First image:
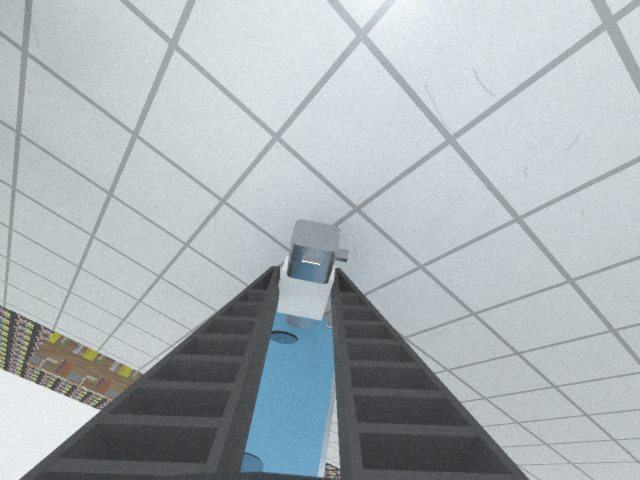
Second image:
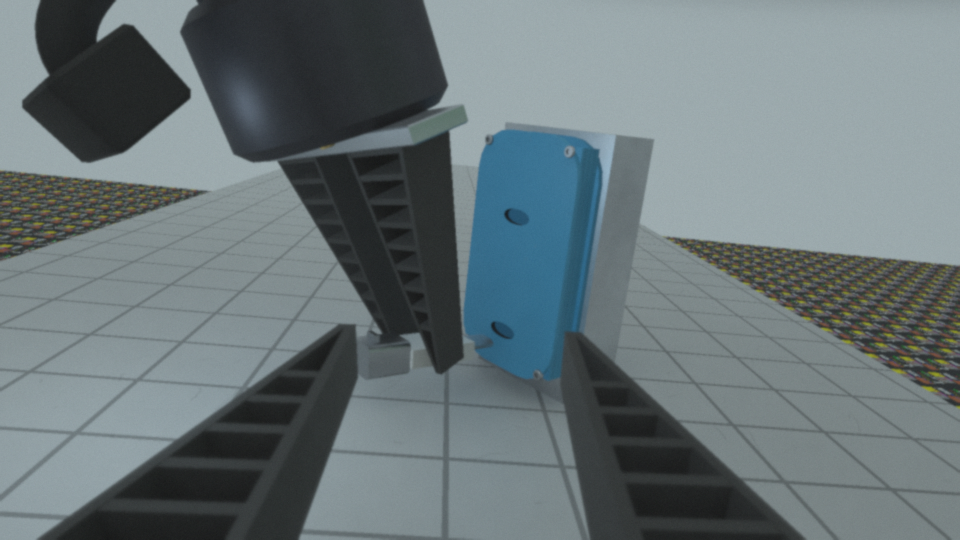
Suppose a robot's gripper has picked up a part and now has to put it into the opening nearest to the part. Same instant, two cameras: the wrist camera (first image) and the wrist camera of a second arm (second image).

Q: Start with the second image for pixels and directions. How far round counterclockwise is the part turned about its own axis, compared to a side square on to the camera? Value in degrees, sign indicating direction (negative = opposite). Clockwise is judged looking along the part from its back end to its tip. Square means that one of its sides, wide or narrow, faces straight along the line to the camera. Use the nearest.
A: -21
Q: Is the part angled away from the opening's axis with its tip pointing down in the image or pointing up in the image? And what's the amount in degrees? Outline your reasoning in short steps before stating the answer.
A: Tip at (485, 340)
50 mm back along its center line: (384, 354)
If it were straight, that would be at (392, 361)
The difference has a component of 8.1 px up in the image
At about 2.53 px/mm, that's 8.1 / 2.53 = 3.2 mm
Its back end leans asin(3.2 / 50) = 4° that way, so its tip points down in the image
Answer: 4° down
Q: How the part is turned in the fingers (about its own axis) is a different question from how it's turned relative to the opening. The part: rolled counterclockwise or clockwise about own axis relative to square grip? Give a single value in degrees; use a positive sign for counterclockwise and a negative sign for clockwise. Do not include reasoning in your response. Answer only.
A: -6
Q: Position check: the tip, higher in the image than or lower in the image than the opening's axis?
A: Lower
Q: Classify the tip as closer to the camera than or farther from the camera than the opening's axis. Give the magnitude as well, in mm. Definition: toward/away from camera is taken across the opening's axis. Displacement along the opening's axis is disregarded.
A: 8.1 mm farther
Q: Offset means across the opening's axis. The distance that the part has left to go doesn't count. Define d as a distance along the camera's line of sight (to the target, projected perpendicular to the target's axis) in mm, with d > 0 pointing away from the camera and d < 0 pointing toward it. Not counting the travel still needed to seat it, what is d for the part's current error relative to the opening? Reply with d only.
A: 8.1
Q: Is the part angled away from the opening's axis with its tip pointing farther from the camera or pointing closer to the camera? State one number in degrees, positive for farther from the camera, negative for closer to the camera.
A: -6
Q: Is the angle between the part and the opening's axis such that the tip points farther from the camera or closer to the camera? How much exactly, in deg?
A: 6° closer
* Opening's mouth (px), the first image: (282, 337)
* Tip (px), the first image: (297, 323)
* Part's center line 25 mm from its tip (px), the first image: (303, 294)
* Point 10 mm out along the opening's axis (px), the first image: (282, 325)
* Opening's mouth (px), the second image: (502, 330)
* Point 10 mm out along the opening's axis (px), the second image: (485, 333)
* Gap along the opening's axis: 3.9 mm
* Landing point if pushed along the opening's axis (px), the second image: (491, 339)
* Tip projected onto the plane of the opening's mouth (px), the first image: (297, 328)
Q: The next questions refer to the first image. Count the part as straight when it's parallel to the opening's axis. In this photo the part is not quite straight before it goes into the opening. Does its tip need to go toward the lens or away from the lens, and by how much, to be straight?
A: Toward the lens, 3°
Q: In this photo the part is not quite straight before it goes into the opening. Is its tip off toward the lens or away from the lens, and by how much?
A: Away from the lens, 3°
